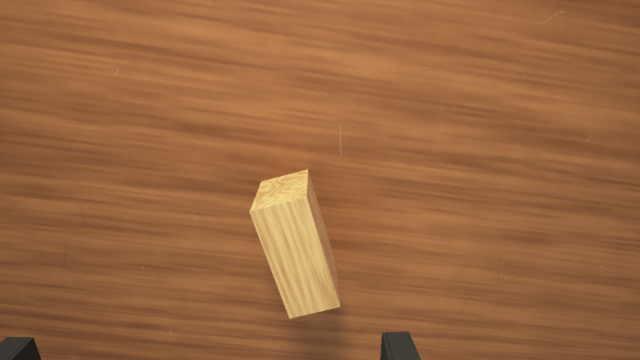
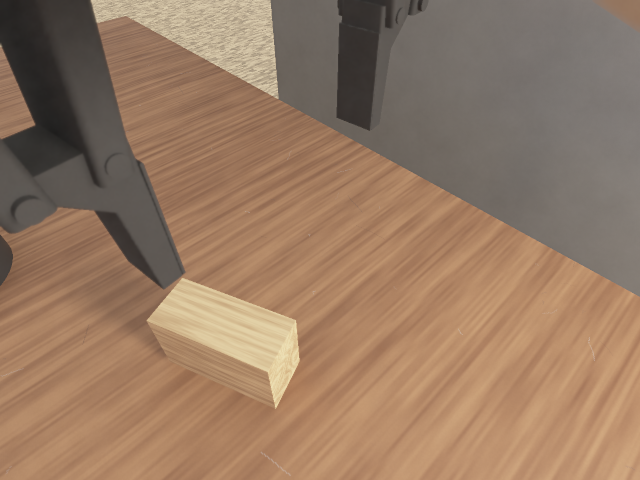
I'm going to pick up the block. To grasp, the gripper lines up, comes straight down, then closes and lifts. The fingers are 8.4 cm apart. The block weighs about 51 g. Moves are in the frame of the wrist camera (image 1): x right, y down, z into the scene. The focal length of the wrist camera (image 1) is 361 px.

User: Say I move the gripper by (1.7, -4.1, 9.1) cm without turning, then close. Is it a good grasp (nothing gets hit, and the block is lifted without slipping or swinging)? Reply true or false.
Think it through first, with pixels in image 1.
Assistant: Open fingertips: (215, 188) and (383, 187)
Their height above the table: 3.6 cm
Way in: clear.
The fingers overlap it by 0.6 cm from their tips.
They only catch its edge, so the first finger pushes it aside.
Answer: false

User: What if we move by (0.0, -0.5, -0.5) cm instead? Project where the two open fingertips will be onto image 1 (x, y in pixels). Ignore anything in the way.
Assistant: (25, 351) and (383, 346)

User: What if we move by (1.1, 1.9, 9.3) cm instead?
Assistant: (205, 306) and (371, 304)
